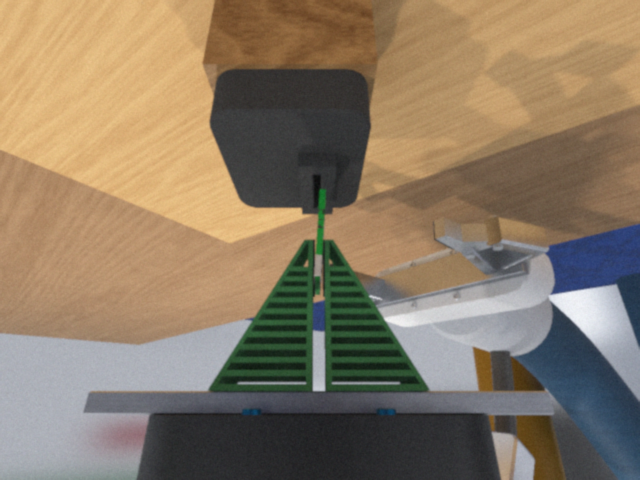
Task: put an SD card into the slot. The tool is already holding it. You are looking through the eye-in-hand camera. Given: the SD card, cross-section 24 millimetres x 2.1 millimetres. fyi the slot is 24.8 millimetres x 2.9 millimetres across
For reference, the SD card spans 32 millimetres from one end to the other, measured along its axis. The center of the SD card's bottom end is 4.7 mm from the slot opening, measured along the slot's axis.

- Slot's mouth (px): [317, 193]
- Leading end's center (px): [322, 205]
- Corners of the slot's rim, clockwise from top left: [312, 175], [321, 175], [320, 208], [313, 208]
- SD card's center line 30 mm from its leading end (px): [317, 280]
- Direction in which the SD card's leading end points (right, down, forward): [0.06, -0.91, 0.41]
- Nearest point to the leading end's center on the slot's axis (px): [317, 203]
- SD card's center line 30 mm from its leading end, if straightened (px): [322, 280]
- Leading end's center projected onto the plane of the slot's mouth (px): [322, 194]

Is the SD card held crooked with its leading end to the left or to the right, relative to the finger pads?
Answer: Right

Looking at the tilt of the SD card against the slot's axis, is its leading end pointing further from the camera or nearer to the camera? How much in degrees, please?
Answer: 0°

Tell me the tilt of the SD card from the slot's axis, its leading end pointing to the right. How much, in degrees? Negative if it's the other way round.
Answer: 3

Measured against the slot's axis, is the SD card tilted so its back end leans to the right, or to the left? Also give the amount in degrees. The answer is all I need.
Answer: Left, 3°
